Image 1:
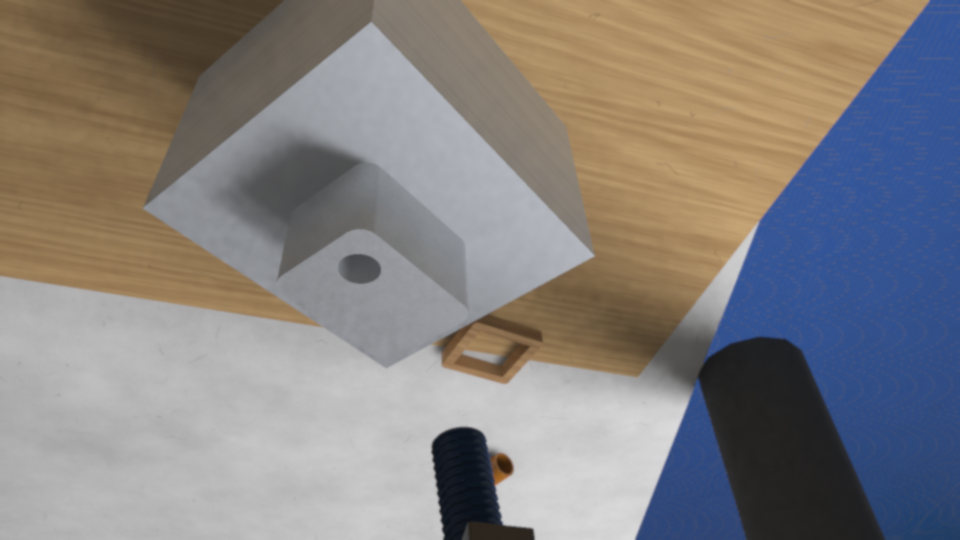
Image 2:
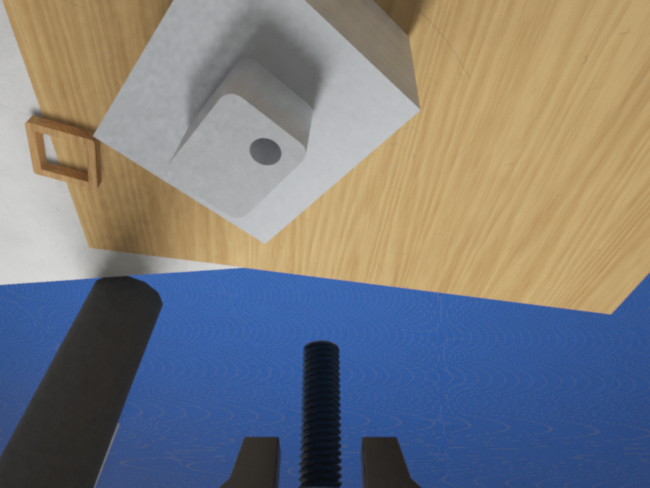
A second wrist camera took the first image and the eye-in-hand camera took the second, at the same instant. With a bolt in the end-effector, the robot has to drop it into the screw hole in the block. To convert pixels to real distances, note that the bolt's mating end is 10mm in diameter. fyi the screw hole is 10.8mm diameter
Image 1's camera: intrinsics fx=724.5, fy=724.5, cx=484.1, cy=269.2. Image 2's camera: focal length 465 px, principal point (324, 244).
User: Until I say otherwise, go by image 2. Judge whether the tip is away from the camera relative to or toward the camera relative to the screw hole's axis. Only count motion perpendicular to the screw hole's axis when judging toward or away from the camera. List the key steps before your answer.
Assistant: Image 2: tip at (321, 348), screw hole at (265, 152)
Image 1: tip at (458, 442), screw hole at (359, 269)
Let g be the gap along the axis, d the offset away from image 2's camera, and s the offset to the right in image 2
s ≈ 26.3 mm
In image 2 it looks 45.1 mm out along the axis: 0.58 g + 0.81 d - 0.12 s = 45.1
In image 1 it looks 19.9 mm across the axis (right is positive): 0.98 d + 0.18 s = 19.9
Solving: g = 61.6 mm, d = 15.5 mm
So: away
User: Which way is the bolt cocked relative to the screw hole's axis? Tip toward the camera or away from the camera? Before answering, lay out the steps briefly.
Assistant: Tip at (321, 348)
30 mm back along its center line: (320, 469)
If it were straight, that would be at (311, 464)
The difference has a component of 5.0 px away from the camera
At about 1.74 px/mm, that's 5.0 / 1.74 = 2.9 mm
Its rear end leans asin(2.9 / 30) = 6° that way, so its tip points toward the camera
So: toward
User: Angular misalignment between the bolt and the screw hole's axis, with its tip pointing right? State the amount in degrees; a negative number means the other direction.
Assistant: -5
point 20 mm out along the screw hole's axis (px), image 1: (353, 330)
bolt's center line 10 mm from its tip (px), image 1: (467, 493)
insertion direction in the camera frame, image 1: [-0.05, -0.71, 0.70]
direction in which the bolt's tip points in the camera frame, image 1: [-0.17, -0.67, 0.72]
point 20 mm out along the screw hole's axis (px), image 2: (255, 188)
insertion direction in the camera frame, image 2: [0.07, -0.70, 0.71]
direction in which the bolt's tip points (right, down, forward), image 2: [0.00, -0.78, 0.63]
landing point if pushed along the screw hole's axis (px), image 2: (333, 200)
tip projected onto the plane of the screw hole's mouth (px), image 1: (452, 209)
